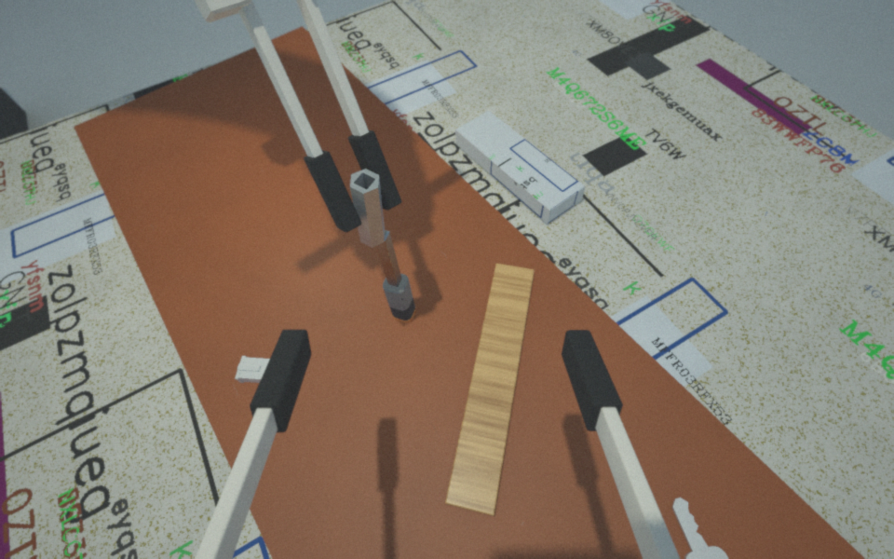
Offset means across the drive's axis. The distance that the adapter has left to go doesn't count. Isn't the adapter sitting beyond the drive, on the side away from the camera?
No
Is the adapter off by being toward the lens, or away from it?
Toward the lens, 1 mm.
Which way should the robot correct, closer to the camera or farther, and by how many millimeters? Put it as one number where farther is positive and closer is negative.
+1 mm
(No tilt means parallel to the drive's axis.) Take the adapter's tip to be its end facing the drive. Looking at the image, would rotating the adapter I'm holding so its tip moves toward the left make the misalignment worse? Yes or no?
Yes
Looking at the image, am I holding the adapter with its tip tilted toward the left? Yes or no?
Yes
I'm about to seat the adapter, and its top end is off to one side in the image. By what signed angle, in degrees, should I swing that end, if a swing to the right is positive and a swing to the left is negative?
-5°
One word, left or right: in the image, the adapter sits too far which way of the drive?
left
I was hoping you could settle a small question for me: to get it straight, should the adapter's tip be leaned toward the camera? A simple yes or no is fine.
Yes
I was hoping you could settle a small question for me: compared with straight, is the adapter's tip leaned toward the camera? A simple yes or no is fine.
No
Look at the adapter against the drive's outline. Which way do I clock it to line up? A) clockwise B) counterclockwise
B
